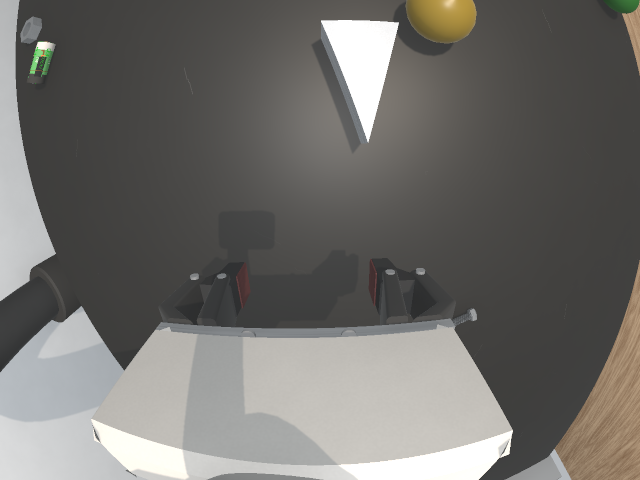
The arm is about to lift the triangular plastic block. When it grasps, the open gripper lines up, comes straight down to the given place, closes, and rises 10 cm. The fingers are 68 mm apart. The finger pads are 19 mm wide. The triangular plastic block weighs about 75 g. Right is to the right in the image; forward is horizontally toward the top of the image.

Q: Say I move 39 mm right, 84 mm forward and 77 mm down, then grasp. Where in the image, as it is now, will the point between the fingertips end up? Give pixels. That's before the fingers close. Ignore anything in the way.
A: (362, 128)

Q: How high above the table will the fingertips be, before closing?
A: 6 mm

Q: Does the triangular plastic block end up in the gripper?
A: Yes
